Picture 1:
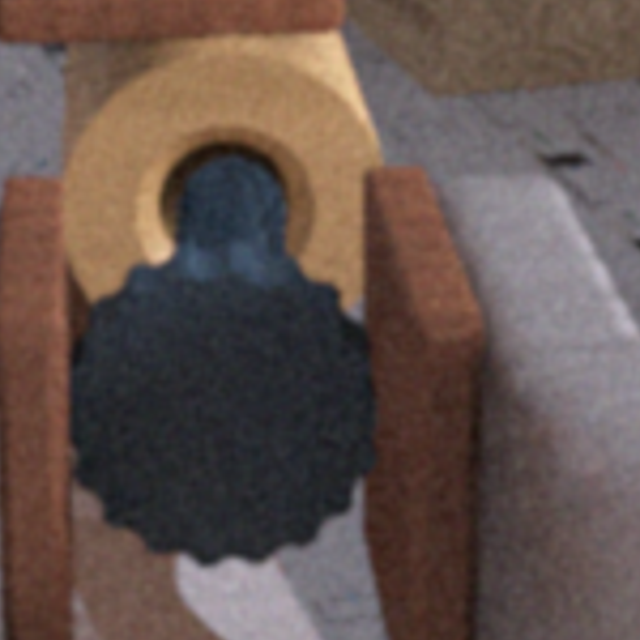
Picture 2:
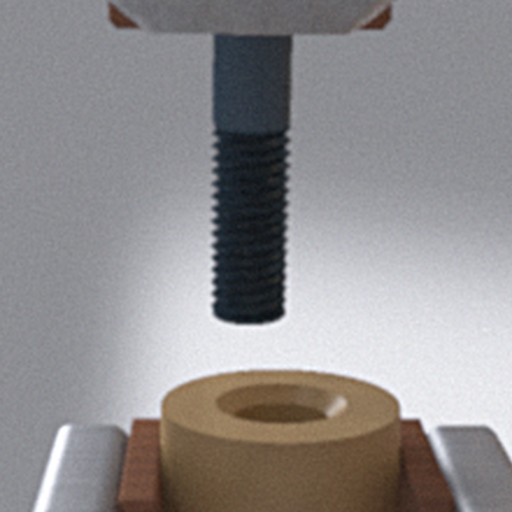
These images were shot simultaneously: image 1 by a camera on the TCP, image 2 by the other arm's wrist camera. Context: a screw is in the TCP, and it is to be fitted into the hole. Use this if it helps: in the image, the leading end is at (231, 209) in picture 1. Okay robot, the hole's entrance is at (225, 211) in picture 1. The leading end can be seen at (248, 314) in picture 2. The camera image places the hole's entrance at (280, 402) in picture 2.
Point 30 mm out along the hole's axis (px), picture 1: (267, 466)
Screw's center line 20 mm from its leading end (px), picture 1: (222, 377)
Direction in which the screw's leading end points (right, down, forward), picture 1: [0.06, -0.31, 0.95]
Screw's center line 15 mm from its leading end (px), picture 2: (252, 80)
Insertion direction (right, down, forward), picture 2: [0.00, 0.95, 0.30]
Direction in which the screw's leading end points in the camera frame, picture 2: [-0.01, 0.93, 0.37]
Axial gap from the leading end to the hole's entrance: 6.0 mm
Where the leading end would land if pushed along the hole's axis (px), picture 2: (248, 403)
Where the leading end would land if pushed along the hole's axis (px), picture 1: (224, 169)
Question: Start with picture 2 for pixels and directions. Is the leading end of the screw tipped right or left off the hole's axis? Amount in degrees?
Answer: 0°
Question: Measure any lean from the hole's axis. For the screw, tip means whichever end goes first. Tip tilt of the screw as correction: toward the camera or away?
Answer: As correction, the tip should be tilted 4° toward the camera.
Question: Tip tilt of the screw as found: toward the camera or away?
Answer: As found, the tip is tilted 4° away from the camera.
